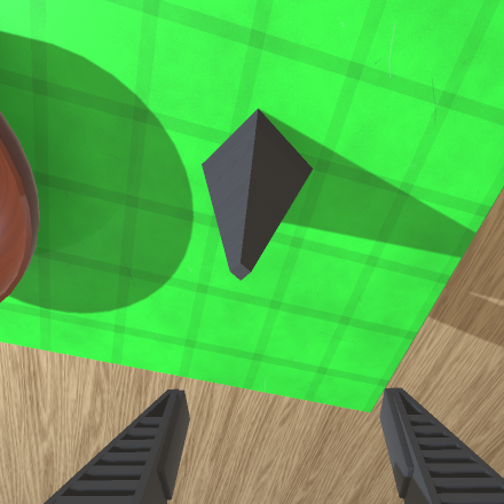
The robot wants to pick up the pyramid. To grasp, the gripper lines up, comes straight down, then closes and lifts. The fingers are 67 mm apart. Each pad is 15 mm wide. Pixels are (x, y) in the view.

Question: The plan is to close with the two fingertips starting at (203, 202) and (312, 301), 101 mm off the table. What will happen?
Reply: It's held firmly, and lifts cleanly.
